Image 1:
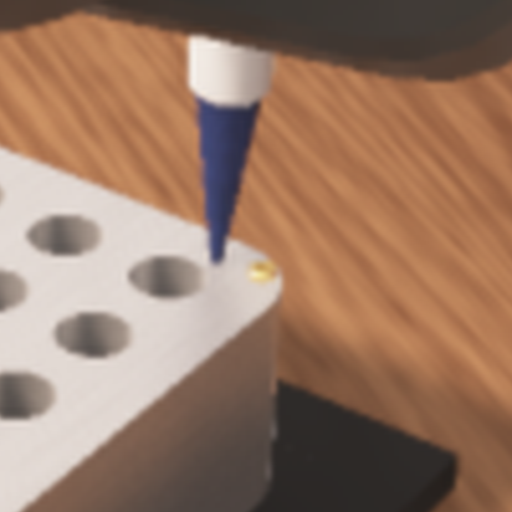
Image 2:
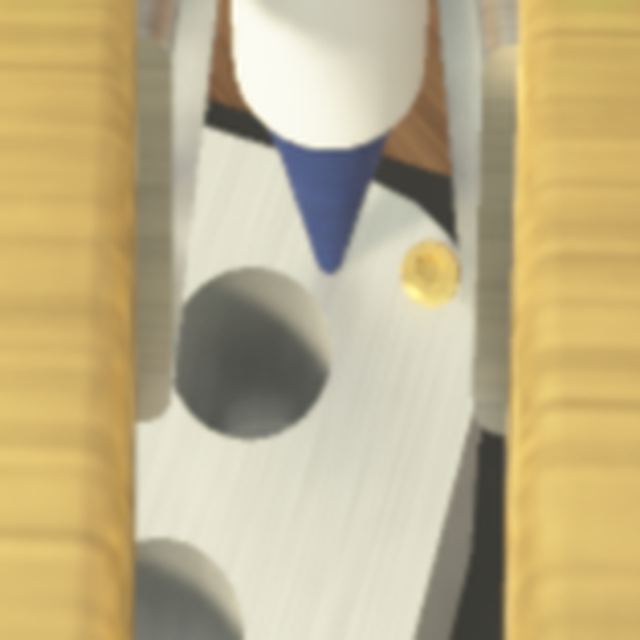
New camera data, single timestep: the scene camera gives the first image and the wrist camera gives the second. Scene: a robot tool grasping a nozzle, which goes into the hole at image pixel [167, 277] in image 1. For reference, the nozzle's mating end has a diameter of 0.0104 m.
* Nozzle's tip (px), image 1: [216, 261]
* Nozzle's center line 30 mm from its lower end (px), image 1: [228, 94]
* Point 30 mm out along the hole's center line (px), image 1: [174, 108]
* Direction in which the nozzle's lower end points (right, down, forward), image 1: [-0.05, 0.88, 0.47]
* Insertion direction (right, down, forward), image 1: [-0.02, 0.89, 0.46]
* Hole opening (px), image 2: [250, 351]
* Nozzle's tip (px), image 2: [329, 260]
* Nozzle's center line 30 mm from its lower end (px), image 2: [329, 70]
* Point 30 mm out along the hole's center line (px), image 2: [227, 167]
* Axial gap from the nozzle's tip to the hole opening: 0.2 mm
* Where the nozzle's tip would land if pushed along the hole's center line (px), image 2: [329, 261]
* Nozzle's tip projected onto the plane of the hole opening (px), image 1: [216, 262]
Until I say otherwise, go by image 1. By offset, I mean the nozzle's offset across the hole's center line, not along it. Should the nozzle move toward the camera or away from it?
toward
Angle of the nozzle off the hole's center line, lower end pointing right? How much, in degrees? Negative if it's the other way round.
-1
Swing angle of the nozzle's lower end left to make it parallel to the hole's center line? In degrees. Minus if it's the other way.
-1
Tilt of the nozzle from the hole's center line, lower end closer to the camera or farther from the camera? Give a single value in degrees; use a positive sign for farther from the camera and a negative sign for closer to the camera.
0
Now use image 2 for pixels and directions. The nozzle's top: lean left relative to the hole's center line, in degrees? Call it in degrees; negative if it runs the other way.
-1
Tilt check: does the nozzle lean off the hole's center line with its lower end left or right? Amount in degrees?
Left, 1 degree
